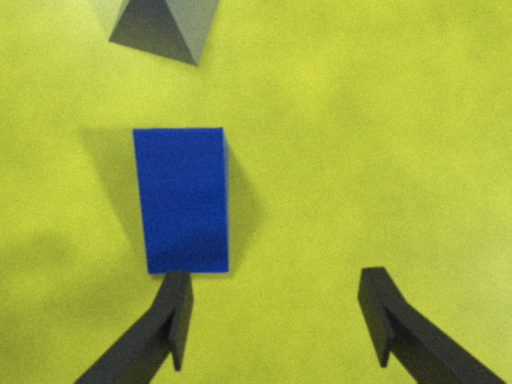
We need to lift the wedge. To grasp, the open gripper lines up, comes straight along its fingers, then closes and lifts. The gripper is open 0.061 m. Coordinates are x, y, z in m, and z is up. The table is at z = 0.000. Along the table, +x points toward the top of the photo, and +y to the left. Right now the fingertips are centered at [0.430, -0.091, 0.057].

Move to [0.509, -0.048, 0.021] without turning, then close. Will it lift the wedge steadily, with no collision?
Yes
